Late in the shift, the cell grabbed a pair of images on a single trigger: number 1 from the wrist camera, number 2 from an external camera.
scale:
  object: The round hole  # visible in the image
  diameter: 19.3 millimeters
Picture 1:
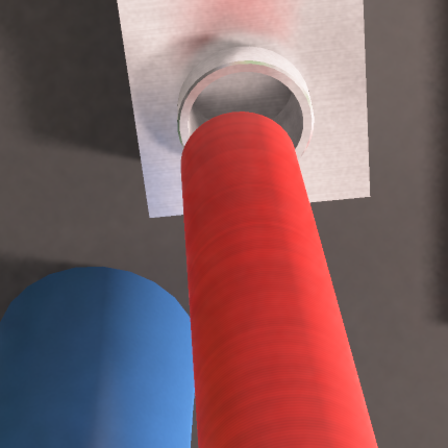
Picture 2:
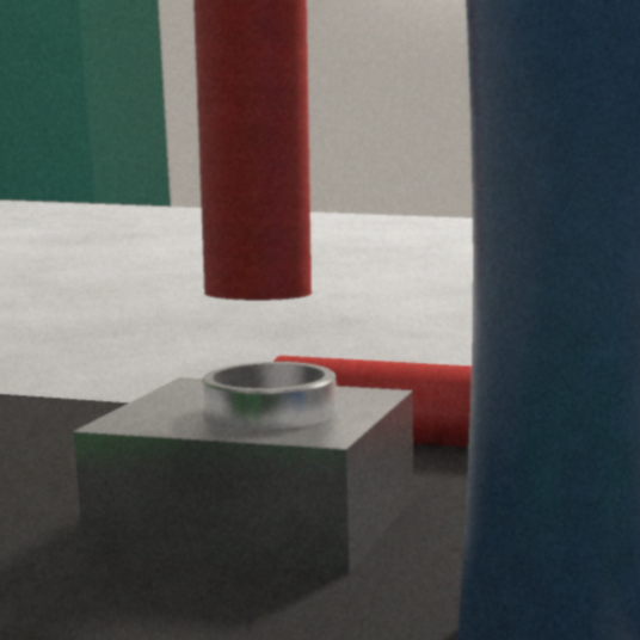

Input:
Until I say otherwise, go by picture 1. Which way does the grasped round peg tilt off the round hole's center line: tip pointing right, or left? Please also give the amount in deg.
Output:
Left, 2 deg
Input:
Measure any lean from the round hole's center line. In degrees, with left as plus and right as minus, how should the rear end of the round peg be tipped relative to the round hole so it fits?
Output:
+2°
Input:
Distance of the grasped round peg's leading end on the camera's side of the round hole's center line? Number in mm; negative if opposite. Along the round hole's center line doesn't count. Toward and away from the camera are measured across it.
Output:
1
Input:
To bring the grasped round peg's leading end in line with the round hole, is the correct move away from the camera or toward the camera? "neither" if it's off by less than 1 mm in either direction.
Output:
neither
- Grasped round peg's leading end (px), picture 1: (238, 164)
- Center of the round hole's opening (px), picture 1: (245, 125)
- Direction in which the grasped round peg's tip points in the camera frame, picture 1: [-0.04, -0.47, 0.88]
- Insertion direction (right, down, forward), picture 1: [0.00, -0.47, 0.88]
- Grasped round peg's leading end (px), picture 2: (258, 293)
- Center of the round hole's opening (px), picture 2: (269, 375)
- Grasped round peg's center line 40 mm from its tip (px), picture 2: (251, 49)
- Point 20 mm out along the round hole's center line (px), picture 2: (264, 261)
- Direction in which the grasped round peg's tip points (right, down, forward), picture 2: [-0.03, 0.97, 0.23]
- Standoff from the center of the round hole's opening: 15 mm
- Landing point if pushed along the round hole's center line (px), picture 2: (262, 377)
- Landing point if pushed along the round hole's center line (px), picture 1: (234, 123)
